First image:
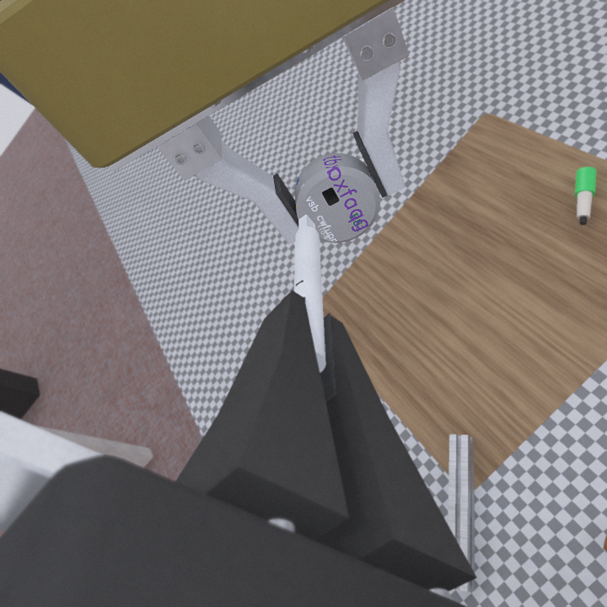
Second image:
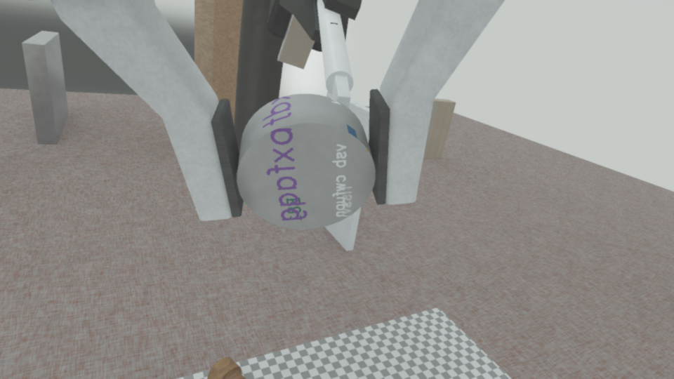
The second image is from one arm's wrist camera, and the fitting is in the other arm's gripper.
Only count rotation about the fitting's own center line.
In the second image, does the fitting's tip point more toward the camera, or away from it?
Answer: Toward
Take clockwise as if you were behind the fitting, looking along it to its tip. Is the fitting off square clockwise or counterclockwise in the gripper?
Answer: Clockwise
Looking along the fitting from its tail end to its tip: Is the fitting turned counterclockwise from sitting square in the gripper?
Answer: No
